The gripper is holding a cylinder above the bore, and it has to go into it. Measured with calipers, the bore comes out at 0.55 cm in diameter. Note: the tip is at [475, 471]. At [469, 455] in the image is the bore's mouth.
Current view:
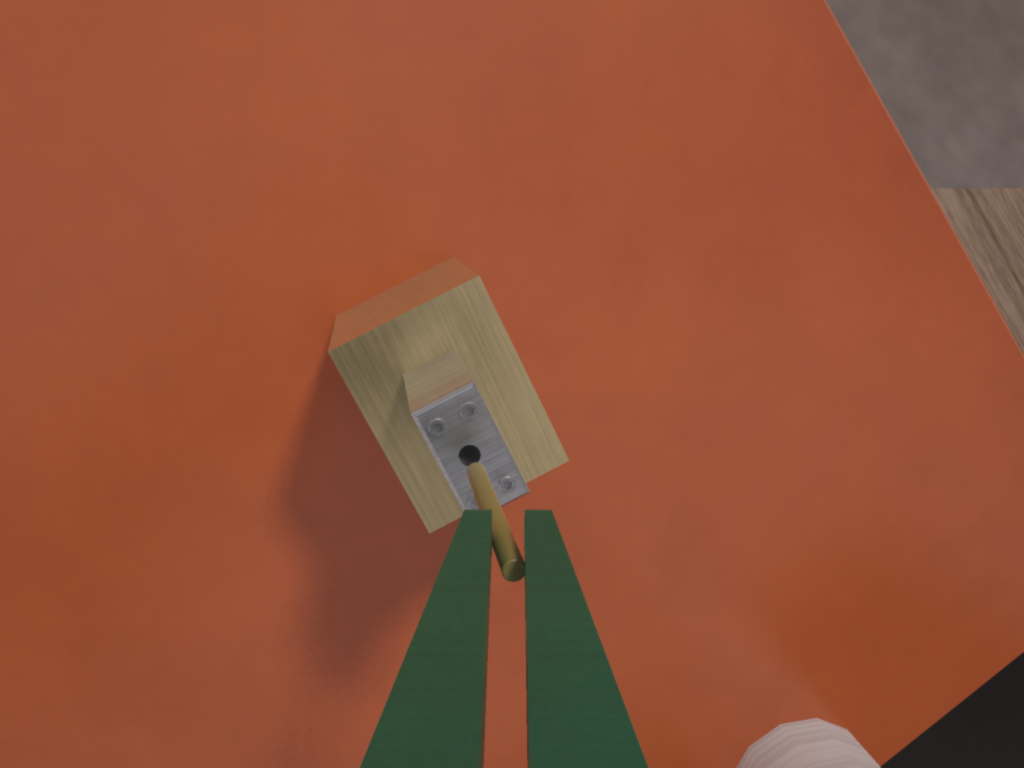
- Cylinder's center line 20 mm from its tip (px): [488, 505]
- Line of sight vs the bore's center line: 19°

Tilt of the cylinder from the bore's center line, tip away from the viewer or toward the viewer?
Toward

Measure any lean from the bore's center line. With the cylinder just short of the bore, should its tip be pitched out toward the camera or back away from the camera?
Back away from the camera
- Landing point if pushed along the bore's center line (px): [470, 457]
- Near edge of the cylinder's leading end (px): [472, 462]
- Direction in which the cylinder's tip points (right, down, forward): [-0.19, -0.25, 0.95]
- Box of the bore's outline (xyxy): [458, 444, 480, 466]
